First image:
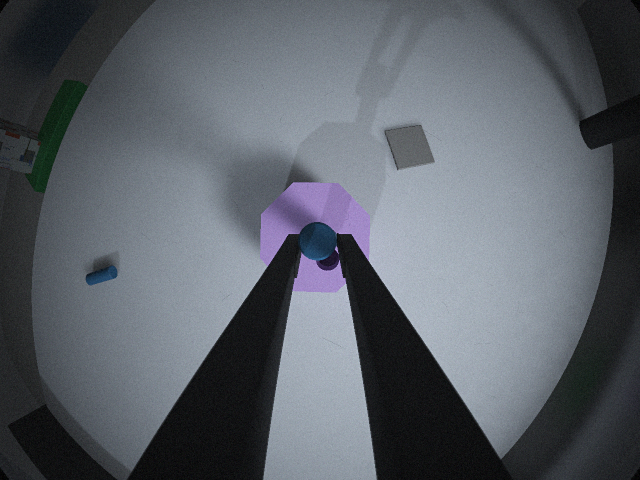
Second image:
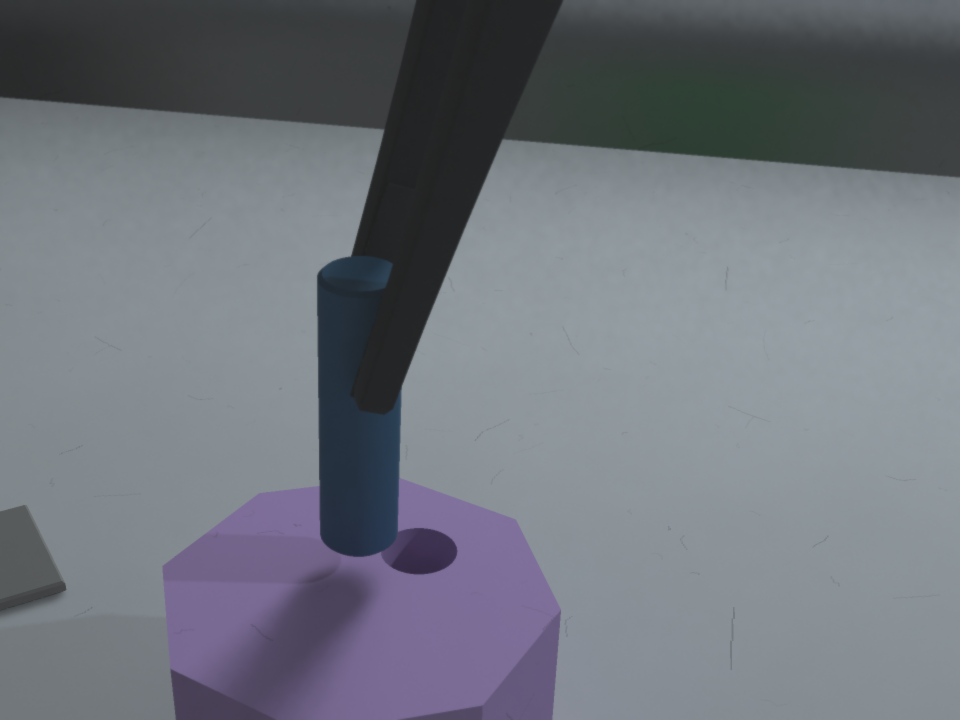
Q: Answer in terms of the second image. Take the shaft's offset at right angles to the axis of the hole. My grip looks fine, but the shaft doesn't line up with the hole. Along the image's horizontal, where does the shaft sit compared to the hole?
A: To the left of it.
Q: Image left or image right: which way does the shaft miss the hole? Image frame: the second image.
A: Image left
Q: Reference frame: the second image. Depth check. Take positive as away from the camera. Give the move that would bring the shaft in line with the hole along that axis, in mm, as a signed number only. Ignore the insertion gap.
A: +3.3
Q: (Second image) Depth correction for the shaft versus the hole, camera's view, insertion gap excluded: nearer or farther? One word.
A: farther
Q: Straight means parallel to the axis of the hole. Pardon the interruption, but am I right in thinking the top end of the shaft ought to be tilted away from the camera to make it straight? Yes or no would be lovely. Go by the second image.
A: Yes
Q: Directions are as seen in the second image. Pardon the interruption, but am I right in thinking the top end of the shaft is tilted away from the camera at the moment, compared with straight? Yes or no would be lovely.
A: No
